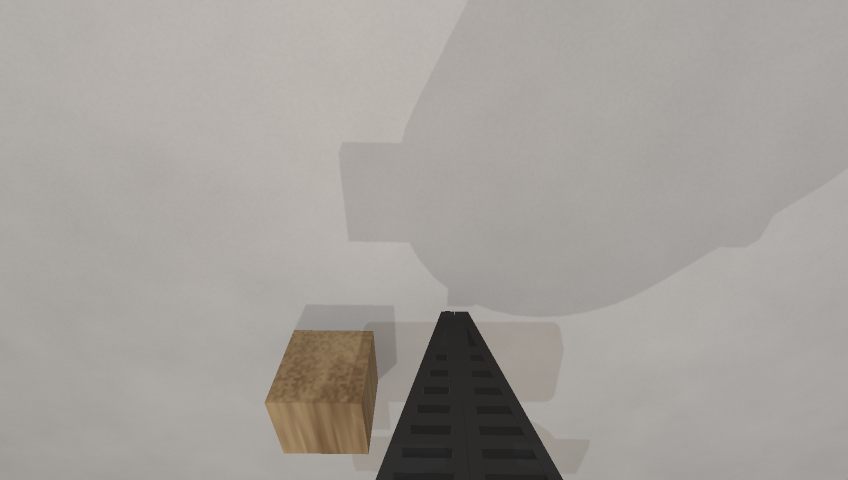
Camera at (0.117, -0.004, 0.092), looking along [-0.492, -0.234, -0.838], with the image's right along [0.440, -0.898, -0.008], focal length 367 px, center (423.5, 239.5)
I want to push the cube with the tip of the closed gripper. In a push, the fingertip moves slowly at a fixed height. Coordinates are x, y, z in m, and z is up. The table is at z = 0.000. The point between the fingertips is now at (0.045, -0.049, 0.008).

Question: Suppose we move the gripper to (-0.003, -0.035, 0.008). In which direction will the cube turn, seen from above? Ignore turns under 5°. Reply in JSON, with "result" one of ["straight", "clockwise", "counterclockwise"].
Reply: {"result": "clockwise"}

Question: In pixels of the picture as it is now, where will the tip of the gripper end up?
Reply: (359, 391)

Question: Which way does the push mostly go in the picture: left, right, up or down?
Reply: left

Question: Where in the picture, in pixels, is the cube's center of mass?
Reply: (330, 390)
